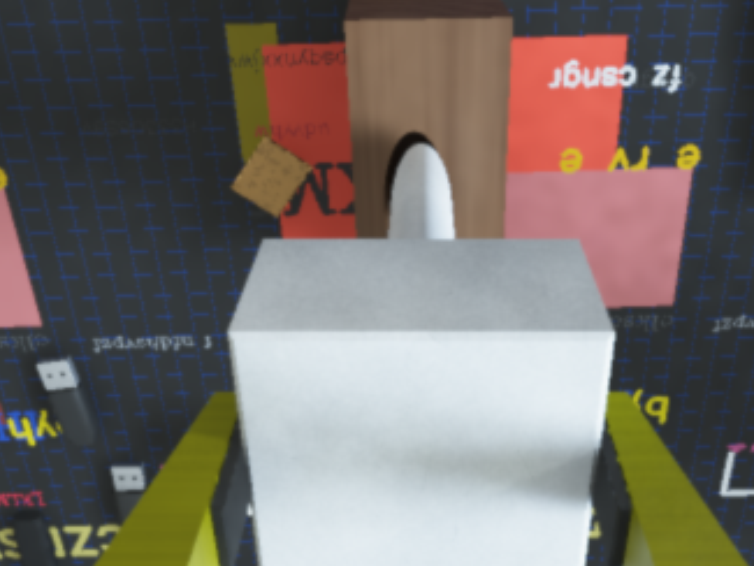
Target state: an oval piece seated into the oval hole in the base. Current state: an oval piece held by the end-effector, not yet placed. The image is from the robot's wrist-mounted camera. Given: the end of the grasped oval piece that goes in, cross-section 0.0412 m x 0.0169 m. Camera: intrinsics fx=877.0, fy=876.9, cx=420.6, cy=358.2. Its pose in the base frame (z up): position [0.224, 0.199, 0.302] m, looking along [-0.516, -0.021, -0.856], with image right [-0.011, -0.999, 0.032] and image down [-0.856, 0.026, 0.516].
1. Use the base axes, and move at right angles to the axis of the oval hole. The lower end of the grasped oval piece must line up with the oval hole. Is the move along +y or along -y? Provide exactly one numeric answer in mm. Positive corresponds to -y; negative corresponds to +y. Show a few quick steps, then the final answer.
Move right ≈ -1.5 mm, along [0.06, -1.00, 0.00]
Move to the far side ≈ -0.5 mm, along [-1.00, -0.06, 0.00]
y: -1.5 × -1.0 + -0.5 × -0.06 = 1.5 mm
Final answer: -1.5
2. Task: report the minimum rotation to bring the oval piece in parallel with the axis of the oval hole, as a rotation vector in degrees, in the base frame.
[2, 0, 0]
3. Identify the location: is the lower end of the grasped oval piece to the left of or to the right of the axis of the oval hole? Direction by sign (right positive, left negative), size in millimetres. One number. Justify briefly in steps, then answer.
Tip at (421, 214), oval hole at (415, 203)
Gap along the axis ≈ 7.0 mm
Pushed straight in, it lands at (420, 205)
Its miss has a component of 5.1 px right
Scale that way ≈ 3.47 px/mm
Offset = 5.1 / 3.47 = 1.5 mm
Final answer: 1.5
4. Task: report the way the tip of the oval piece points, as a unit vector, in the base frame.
[0.00, -0.03, -1.00]
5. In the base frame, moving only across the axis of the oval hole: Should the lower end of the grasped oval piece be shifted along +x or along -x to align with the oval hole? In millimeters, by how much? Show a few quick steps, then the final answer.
Move right ≈ -1.5 mm, along [0.06, -1.00, 0.00]
Move to the far side ≈ -0.5 mm, along [-1.00, -0.06, 0.00]
x: -1.5 × 0.06 + -0.5 × -1.0 = 0.4 mm
Final answer: +x, 0.4 mm
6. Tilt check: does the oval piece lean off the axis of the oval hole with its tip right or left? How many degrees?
right, 2°
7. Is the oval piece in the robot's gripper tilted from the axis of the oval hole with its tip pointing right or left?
right
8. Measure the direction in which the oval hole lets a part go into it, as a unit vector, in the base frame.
[0.00, 0.00, -1.00]
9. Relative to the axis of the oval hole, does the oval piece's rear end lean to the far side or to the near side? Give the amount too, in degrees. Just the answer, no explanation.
0°
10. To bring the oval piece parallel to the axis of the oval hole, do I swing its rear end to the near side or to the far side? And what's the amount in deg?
0°
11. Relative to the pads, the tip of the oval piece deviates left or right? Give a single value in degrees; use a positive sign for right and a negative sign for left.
0
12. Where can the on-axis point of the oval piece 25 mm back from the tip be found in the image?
(421, 251)
